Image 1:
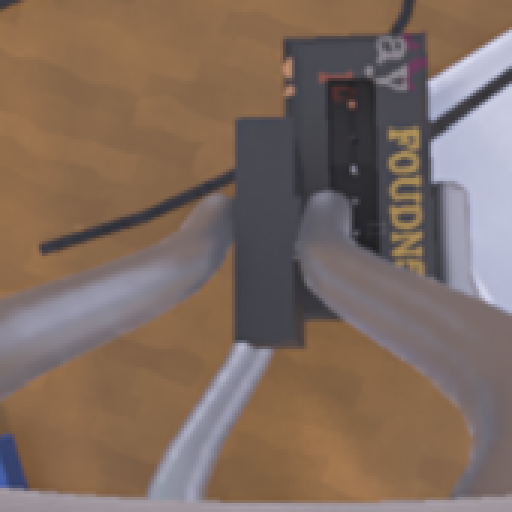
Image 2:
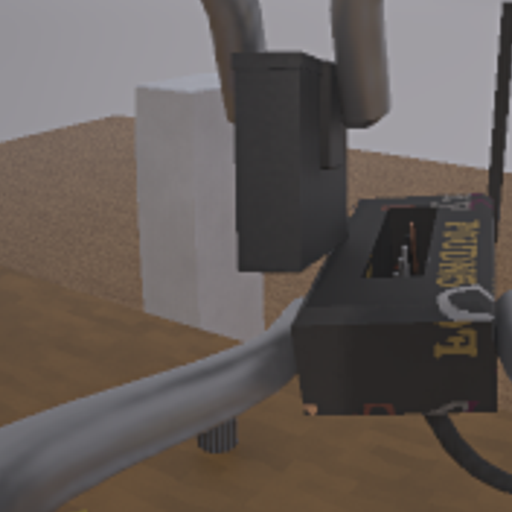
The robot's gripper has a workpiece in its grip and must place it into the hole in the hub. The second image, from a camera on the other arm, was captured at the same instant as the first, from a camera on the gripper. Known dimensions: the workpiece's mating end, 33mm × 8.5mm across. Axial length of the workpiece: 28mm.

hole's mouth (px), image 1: (353, 168)
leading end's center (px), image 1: (280, 258)
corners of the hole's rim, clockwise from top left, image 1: (326, 79), (375, 77), (381, 259), (331, 260)
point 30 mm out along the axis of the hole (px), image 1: (342, 155)
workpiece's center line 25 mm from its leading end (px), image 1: (265, 230)
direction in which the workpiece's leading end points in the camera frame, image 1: [0.04, 0.33, 0.94]
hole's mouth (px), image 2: (404, 237)
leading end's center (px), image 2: (299, 254)
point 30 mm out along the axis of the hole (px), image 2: (389, 53)
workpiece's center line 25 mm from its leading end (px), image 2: (298, 80)
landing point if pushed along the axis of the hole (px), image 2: (303, 278)
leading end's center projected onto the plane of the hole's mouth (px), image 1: (283, 257)
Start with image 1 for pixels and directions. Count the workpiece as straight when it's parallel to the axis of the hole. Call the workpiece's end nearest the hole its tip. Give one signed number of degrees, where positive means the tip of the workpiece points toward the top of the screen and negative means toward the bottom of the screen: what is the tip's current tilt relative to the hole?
-12
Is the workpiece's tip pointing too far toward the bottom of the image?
Yes
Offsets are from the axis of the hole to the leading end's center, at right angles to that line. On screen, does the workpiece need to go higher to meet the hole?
Yes
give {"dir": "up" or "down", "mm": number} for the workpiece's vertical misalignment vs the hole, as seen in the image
{"dir": "down", "mm": 16.5}
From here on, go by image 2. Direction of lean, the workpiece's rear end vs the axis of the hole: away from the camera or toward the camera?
away
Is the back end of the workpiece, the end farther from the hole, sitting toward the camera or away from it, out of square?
Away from it
